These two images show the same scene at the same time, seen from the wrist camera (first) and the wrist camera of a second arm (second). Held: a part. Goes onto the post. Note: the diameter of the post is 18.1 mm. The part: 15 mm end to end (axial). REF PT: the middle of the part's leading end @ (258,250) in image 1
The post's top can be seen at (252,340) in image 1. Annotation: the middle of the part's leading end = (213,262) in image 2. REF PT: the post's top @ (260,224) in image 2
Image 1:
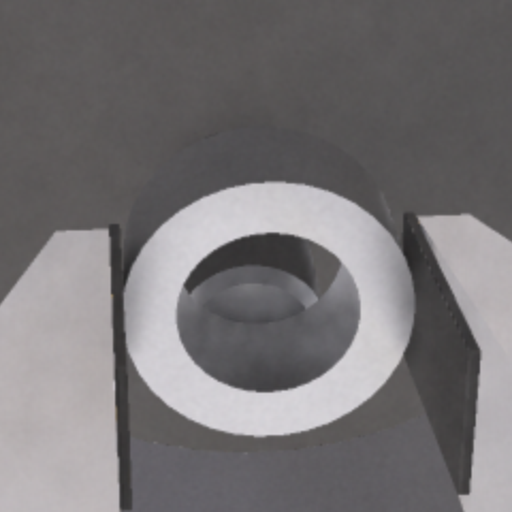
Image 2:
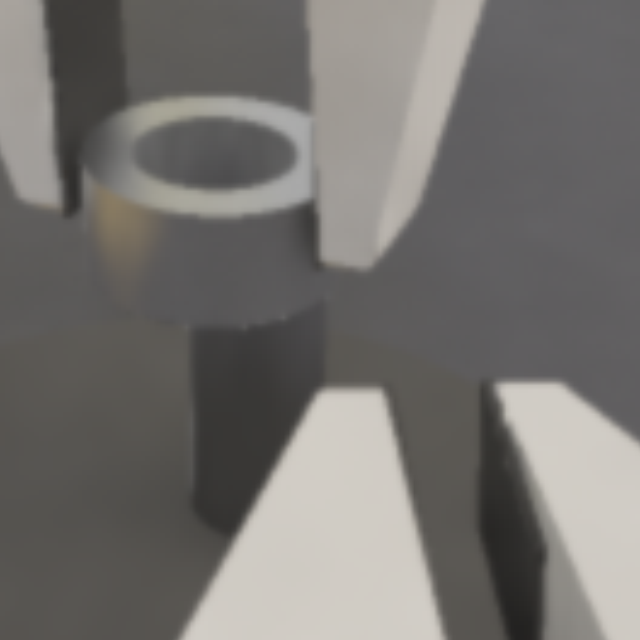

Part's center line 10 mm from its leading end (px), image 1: (265,293)
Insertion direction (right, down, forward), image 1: [0.00, -0.43, 0.90]
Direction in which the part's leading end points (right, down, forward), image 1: [-0.01, -0.45, 0.89]
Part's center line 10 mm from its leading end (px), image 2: (214,187)
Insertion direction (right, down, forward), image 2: [-0.03, 0.81, 0.58]
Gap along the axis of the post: 1.0 mm
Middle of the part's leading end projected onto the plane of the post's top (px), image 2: (213,269)
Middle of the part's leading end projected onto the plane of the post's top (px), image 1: (257,246)

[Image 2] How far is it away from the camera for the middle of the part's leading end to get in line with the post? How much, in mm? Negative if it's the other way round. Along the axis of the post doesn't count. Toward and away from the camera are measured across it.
+10.9

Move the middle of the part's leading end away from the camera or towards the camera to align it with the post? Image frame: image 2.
Away

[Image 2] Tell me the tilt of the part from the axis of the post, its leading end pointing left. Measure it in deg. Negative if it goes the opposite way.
0

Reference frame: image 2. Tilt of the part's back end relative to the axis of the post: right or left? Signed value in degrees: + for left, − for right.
0

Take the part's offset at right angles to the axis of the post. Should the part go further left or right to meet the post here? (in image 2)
right

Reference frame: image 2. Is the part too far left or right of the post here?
left

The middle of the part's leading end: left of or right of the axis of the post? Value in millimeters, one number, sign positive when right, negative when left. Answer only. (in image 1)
+2.1

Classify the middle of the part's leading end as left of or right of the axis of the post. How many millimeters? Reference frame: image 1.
Right, 2.1 mm
